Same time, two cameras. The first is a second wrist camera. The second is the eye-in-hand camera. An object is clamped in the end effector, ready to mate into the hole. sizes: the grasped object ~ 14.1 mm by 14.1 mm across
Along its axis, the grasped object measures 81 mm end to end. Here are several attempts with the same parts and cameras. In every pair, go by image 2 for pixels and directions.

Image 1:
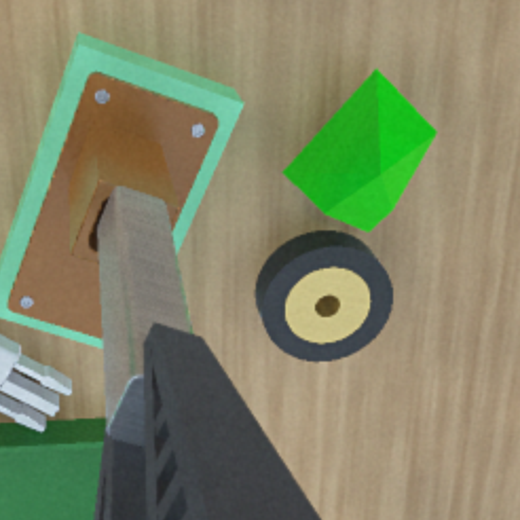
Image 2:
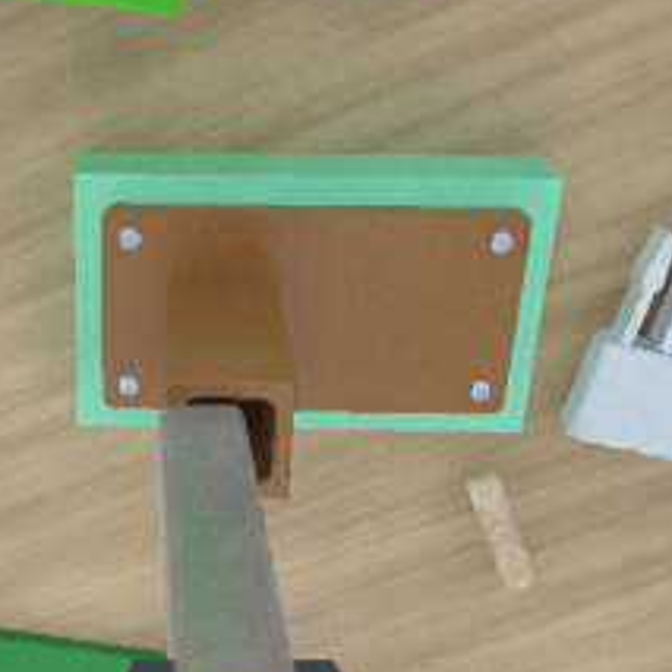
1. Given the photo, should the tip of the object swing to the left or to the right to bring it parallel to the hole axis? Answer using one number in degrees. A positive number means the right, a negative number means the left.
2

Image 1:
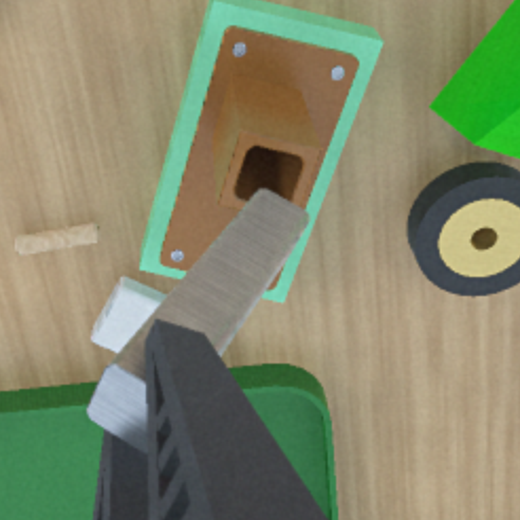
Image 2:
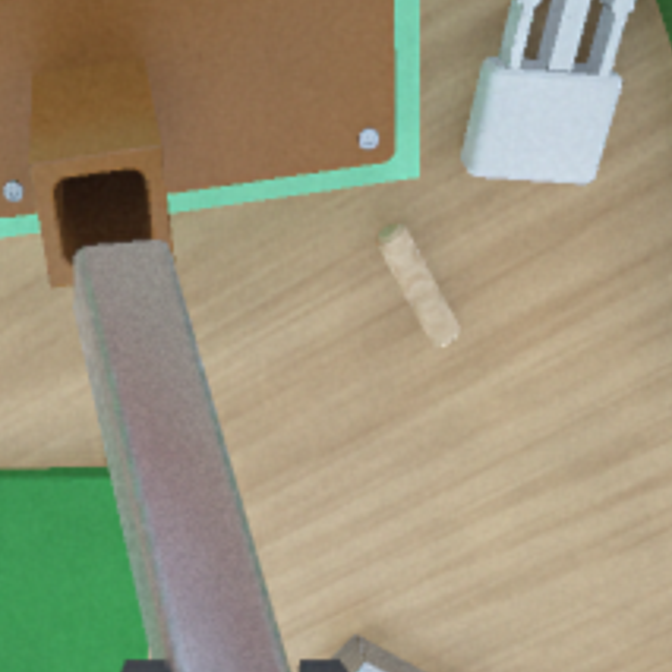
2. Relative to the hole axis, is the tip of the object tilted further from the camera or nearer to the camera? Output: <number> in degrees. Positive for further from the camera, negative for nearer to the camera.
-21
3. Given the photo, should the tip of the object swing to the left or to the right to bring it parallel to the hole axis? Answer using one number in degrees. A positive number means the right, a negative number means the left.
6

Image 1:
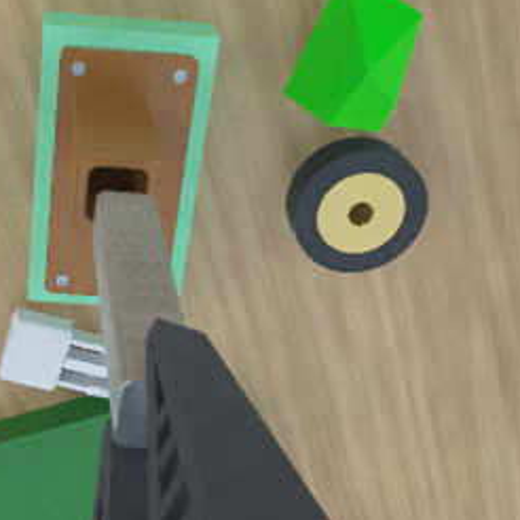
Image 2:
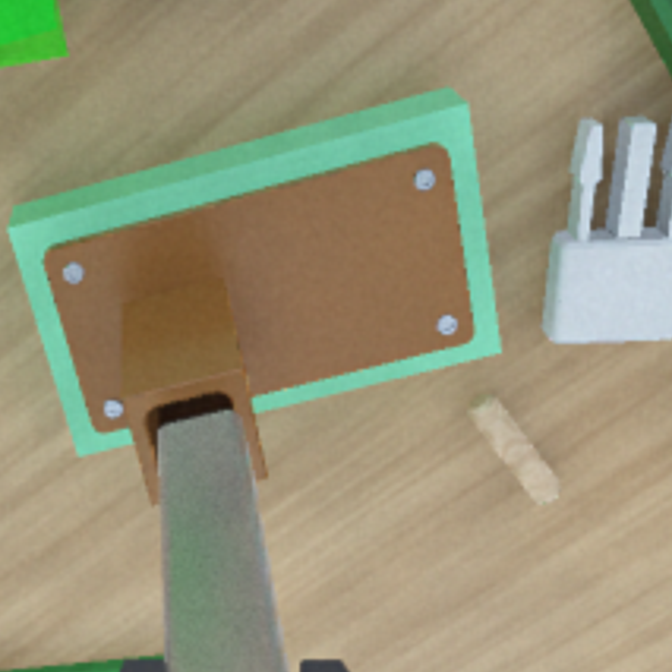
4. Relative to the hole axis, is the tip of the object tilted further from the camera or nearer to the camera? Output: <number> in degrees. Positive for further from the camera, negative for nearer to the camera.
1
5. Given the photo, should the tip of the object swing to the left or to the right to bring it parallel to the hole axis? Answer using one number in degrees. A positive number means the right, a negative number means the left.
0

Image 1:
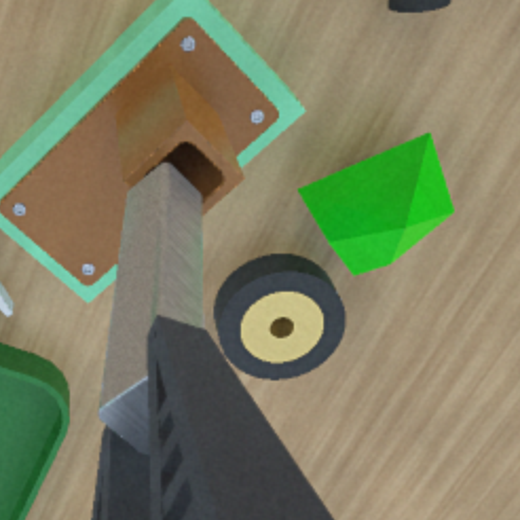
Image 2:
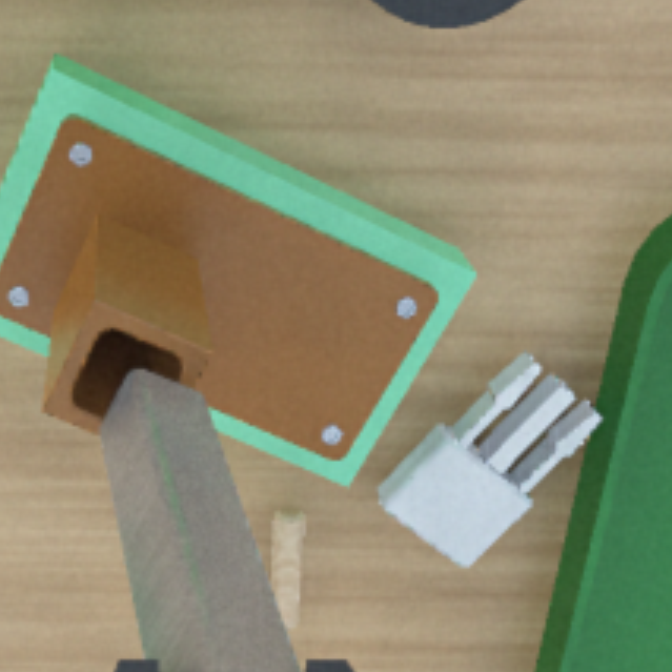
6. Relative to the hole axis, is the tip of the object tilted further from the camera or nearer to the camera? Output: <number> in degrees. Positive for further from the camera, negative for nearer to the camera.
-5
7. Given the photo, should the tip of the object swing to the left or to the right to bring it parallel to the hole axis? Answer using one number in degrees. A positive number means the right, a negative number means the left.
6

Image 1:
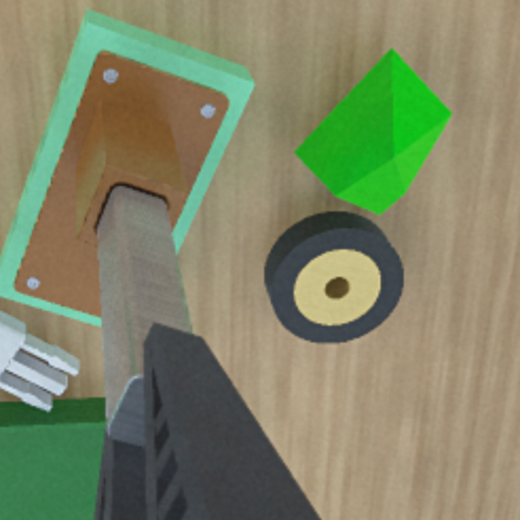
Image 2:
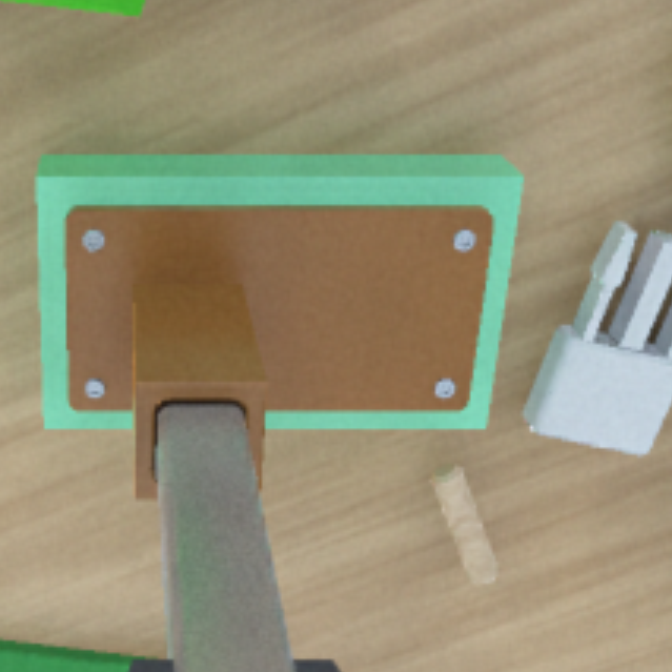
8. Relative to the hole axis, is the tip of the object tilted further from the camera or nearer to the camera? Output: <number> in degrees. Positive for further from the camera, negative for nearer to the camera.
0
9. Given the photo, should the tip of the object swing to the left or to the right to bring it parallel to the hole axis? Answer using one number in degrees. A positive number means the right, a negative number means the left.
0

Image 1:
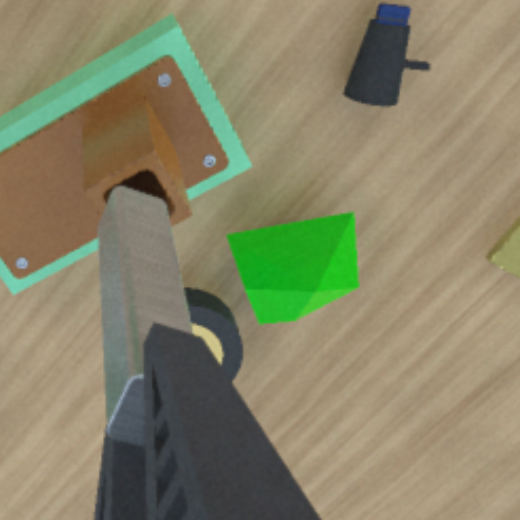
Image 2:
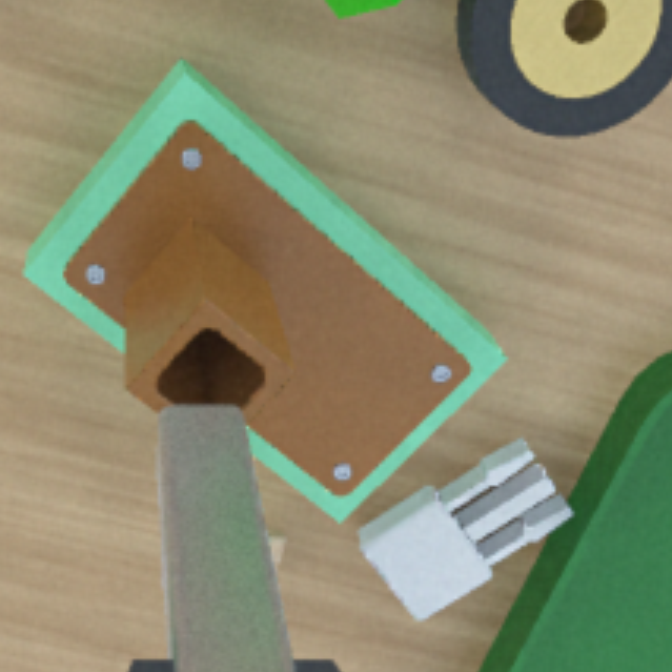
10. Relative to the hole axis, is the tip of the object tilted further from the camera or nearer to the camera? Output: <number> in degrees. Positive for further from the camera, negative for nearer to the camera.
0
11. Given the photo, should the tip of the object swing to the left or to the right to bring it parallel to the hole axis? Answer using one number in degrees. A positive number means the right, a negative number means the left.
0
